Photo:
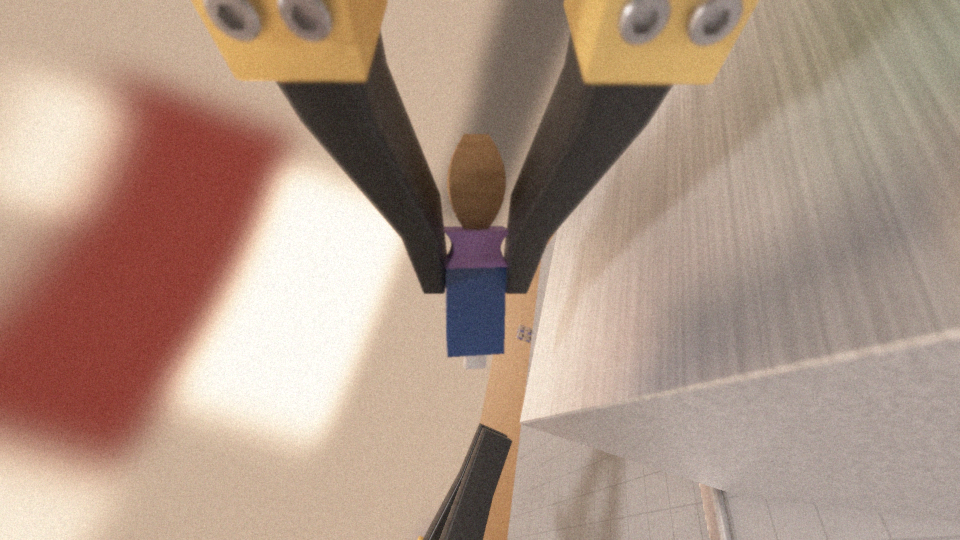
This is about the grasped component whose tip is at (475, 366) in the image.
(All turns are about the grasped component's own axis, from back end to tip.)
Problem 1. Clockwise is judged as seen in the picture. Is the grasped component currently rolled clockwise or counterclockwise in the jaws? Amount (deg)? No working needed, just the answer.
8° counterclockwise
